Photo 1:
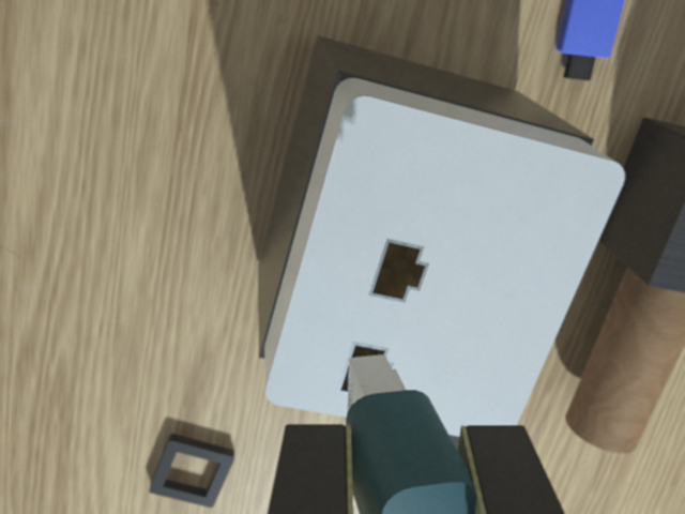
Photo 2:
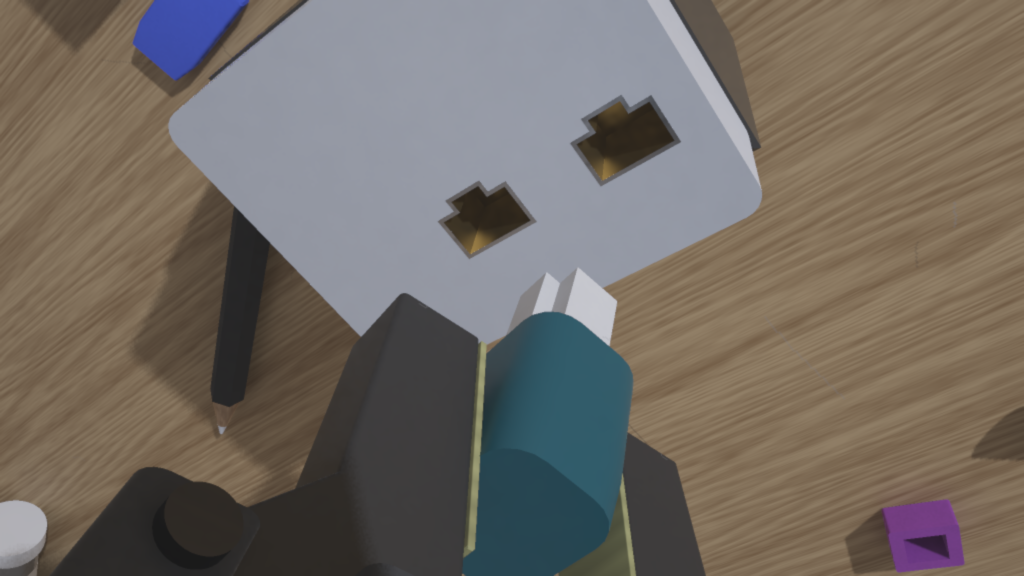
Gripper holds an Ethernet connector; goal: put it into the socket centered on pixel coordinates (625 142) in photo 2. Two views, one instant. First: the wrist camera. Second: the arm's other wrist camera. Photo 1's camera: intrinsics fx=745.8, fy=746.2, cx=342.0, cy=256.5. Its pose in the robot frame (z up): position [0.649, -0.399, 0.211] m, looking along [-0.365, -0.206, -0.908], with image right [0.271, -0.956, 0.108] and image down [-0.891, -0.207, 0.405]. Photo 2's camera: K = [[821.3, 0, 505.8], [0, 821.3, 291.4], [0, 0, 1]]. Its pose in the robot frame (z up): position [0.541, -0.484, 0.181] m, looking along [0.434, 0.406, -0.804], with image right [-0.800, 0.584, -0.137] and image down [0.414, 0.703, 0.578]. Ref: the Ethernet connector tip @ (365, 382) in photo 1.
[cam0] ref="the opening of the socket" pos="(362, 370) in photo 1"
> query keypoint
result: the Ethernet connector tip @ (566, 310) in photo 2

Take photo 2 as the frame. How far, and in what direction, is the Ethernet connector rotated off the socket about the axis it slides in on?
15 degrees counterclockwise
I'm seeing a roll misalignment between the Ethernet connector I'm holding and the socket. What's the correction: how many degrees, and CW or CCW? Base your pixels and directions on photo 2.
15° CW
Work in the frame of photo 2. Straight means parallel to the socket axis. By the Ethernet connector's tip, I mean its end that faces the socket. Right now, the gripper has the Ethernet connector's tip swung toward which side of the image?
Right
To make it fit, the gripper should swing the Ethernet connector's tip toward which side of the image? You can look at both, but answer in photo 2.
Left
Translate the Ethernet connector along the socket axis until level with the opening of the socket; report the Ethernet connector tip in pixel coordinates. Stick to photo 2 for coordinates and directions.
(579, 214)
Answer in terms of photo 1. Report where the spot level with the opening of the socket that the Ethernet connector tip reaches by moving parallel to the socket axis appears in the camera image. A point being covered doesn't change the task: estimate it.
(350, 318)
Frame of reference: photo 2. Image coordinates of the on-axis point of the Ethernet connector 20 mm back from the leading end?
(539, 409)
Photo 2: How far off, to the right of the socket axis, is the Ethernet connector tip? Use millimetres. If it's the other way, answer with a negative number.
-5.6
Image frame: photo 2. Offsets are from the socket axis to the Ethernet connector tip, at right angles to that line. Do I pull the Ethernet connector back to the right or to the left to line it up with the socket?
right
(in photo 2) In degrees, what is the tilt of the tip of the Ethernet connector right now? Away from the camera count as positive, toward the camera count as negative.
+5°
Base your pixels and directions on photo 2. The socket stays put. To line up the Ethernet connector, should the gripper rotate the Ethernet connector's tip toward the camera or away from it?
Rotate the tip 5° toward the camera.
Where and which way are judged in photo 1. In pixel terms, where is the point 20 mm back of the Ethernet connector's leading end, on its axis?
(395, 454)
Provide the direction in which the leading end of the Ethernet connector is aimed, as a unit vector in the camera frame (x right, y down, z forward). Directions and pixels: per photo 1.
[-0.21, -0.42, 0.88]
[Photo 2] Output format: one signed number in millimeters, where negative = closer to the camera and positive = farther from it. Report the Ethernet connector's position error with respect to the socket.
12.2
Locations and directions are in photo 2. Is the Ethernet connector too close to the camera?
No.
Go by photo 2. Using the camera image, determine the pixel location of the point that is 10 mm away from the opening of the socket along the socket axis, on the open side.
(623, 175)
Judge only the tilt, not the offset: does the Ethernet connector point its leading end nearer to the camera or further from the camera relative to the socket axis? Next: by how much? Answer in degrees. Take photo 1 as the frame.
2° nearer
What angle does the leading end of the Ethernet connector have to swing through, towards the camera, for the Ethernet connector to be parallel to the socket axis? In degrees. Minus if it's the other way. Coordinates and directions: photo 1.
-2
